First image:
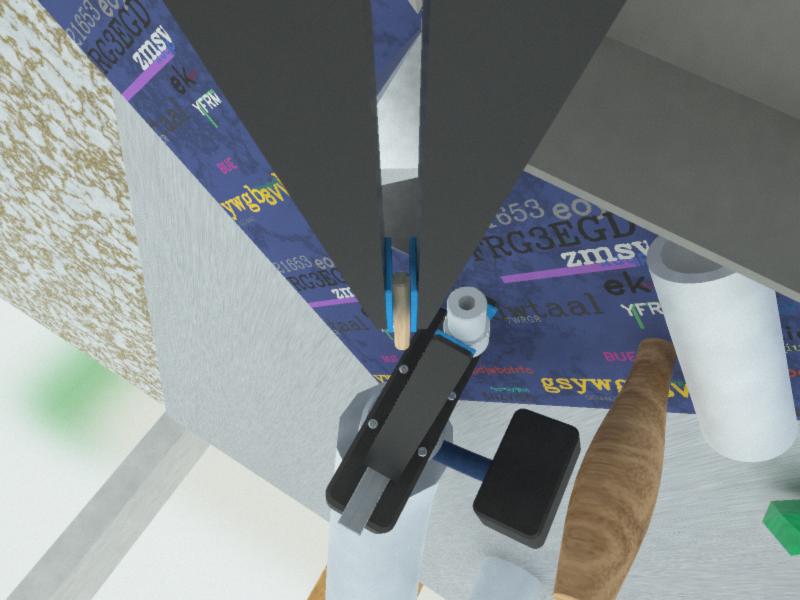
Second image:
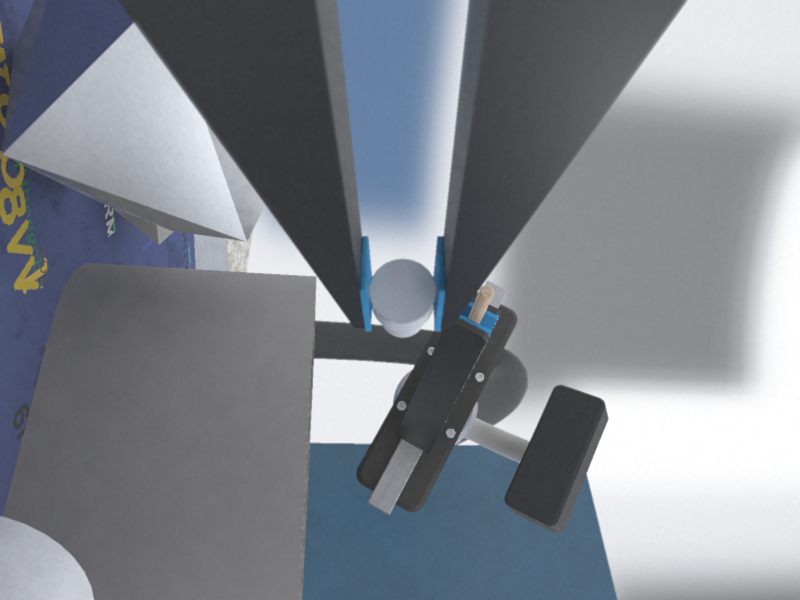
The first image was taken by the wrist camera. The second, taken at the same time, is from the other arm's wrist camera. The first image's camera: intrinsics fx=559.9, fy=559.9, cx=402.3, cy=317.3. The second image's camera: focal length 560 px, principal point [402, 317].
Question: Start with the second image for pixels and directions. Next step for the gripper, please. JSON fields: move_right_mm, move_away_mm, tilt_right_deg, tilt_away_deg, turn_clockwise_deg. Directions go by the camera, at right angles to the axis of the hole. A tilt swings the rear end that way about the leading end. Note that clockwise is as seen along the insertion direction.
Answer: {"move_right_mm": -19.8, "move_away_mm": -15.2, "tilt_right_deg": -1, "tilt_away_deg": 5, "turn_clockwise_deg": 0}
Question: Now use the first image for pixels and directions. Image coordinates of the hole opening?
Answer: [466, 302]
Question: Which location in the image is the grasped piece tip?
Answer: [402, 344]
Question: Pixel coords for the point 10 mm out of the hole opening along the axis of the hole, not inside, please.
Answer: [467, 285]
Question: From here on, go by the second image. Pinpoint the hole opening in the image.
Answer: [402, 315]
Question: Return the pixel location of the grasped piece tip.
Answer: [486, 291]
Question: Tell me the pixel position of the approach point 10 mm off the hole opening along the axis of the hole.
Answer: [402, 323]
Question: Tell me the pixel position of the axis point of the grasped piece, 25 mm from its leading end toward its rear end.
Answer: [474, 319]
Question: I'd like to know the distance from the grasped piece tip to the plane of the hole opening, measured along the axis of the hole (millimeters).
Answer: 7.9 mm
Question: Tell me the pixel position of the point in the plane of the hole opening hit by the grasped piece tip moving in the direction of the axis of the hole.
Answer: [491, 283]
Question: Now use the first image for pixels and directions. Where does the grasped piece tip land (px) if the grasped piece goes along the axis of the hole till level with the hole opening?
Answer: [404, 355]
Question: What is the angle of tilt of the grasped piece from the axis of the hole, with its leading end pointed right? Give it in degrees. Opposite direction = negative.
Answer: -5
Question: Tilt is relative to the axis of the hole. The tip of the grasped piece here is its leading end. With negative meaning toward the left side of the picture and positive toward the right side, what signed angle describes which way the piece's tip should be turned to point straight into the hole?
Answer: +5°
